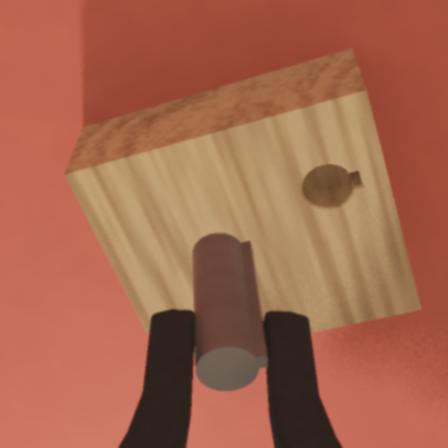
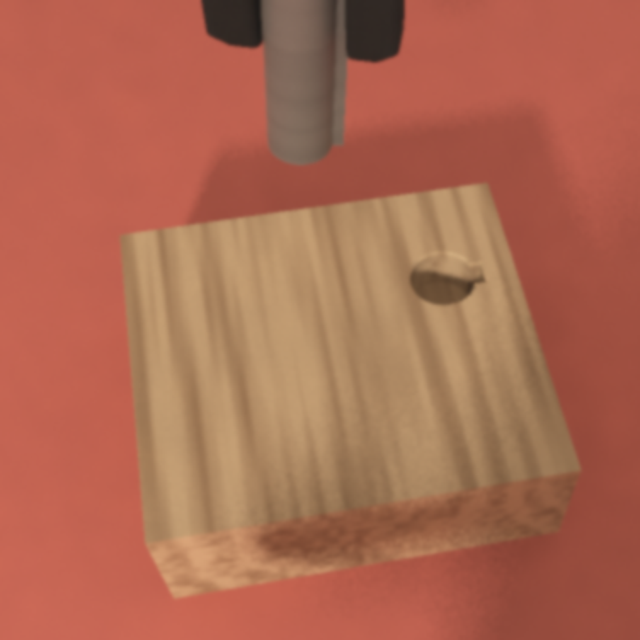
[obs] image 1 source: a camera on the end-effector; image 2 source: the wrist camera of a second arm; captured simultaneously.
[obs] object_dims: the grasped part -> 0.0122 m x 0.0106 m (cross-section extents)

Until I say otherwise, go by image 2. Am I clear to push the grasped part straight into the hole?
Not yet. Swing the grasped part's rear end 4° to the left, pivoting on its tip. Turn it 3° anticlockwise, as seen from its rear end. Shift the grasped part 24 mm to the right and 5 mm nearer to the camera. Then guide it straight in.

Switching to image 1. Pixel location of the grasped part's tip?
(218, 253)

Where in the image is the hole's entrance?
(328, 186)

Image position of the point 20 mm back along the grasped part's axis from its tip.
(223, 325)

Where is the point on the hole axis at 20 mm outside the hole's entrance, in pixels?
(338, 239)

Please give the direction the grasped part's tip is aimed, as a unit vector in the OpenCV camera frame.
[-0.03, -0.53, 0.85]

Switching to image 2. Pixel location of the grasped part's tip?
(299, 140)

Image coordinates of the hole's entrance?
(442, 277)

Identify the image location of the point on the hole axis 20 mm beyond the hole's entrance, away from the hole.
(449, 196)

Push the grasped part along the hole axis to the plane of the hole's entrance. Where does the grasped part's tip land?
(311, 257)

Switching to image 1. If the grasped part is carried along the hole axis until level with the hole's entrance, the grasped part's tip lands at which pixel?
(221, 179)
